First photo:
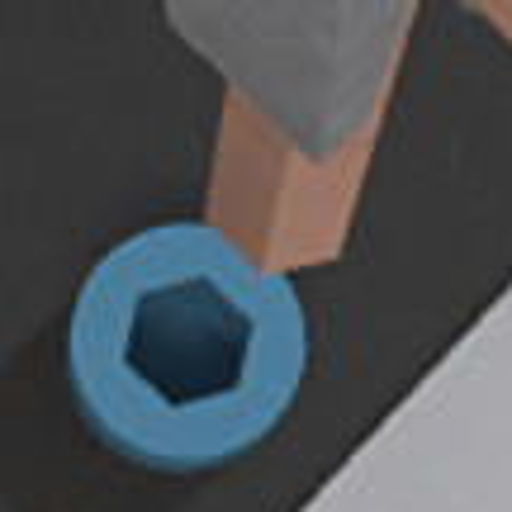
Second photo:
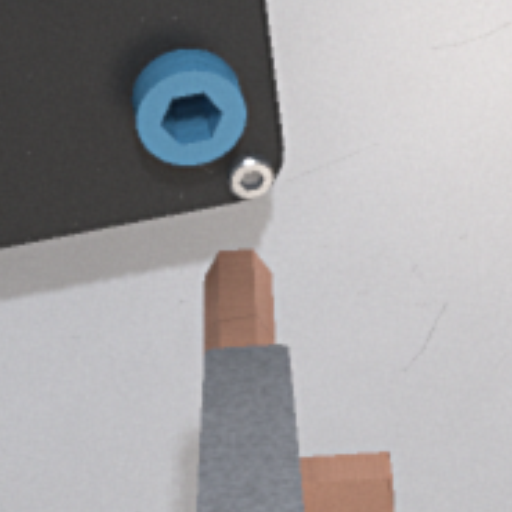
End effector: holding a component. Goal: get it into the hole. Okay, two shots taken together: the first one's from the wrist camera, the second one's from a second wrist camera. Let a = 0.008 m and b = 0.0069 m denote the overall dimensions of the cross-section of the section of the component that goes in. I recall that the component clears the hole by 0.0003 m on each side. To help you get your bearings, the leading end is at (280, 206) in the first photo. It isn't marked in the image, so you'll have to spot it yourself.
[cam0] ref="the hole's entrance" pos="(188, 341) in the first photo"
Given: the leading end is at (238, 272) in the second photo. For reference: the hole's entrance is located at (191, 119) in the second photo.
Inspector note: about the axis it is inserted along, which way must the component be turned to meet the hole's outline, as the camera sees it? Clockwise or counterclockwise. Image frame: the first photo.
counterclockwise

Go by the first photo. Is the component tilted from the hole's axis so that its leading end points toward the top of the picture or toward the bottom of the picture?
Down

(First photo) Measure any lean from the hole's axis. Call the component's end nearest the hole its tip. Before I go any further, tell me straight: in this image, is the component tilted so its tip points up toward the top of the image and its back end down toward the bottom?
No

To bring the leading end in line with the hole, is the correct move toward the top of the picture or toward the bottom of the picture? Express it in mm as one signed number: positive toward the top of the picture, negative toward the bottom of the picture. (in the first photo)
0

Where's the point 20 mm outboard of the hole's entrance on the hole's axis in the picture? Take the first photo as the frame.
(223, 277)

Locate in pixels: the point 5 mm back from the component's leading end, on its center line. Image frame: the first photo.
(290, 166)

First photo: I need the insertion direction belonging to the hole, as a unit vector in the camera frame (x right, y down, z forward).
[-0.06, 0.01, 1.00]

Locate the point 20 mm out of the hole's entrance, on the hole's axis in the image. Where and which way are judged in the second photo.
(214, 203)

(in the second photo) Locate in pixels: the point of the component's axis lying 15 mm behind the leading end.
(239, 345)

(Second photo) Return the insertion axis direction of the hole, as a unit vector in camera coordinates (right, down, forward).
[-0.17, -0.65, 0.74]

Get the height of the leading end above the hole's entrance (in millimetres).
36 mm

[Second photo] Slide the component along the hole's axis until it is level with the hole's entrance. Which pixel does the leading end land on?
(194, 112)

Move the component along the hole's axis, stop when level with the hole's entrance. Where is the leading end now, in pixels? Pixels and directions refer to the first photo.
(205, 335)
